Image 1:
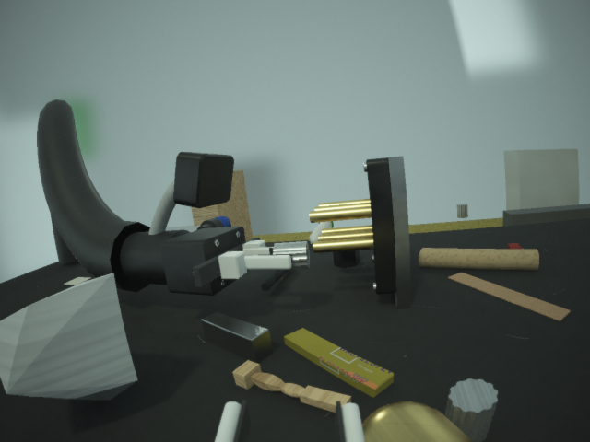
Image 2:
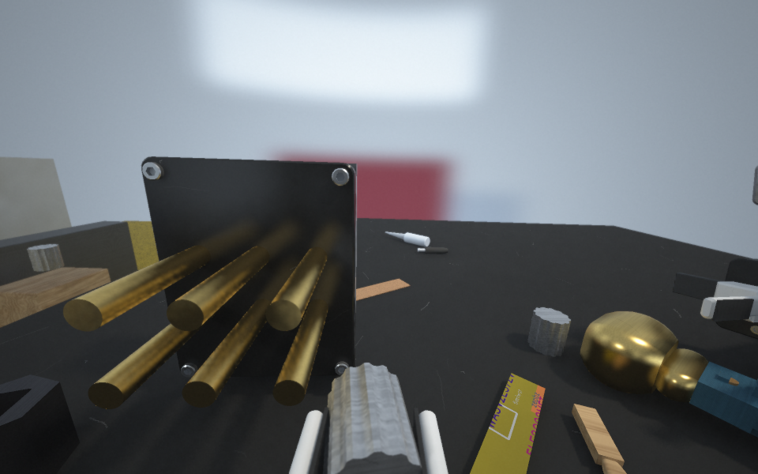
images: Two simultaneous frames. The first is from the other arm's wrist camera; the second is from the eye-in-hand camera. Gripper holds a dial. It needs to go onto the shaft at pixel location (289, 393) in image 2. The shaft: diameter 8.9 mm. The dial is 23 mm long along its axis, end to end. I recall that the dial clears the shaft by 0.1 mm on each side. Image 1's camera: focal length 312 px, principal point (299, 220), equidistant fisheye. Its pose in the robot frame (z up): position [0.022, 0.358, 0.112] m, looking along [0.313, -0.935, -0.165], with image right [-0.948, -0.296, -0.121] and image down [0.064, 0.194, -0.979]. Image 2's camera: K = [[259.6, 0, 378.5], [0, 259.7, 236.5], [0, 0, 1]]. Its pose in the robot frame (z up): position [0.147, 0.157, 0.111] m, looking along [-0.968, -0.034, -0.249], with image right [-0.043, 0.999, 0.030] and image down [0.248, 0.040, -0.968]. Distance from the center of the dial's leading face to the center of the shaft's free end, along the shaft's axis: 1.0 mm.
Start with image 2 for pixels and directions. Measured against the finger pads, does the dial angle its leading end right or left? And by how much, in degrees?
9 deg left
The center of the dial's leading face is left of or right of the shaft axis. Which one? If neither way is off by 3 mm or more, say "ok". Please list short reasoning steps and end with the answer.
Leading end at (365, 393), shaft at (289, 393)
Gap along the axis ≈ 1.0 mm
Pushed straight on, it lands at (365, 390)
Its miss has a component of 74.7 px right
Scale that way ≈ 3.57 px/mm
Offset = 74.7 / 3.57 = 20.9 mm
=> Right
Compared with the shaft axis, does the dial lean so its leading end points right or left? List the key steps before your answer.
Leading end at (365, 393)
10 mm back along its center line: (368, 427)
If it were straight, that would be at (364, 428)
The difference has a component of 3.4 px right
At about 4.09 px/mm, that's 3.4 / 4.09 = 0.8 mm
Its tail end leans asin(0.8 / 10) = 5° that way, so its leading end points left
=> Left
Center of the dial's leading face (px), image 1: (307, 254)
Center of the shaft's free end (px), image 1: (314, 247)
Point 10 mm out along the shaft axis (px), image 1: (301, 248)
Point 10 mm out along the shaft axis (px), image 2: (277, 427)
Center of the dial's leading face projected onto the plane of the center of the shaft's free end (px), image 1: (309, 254)
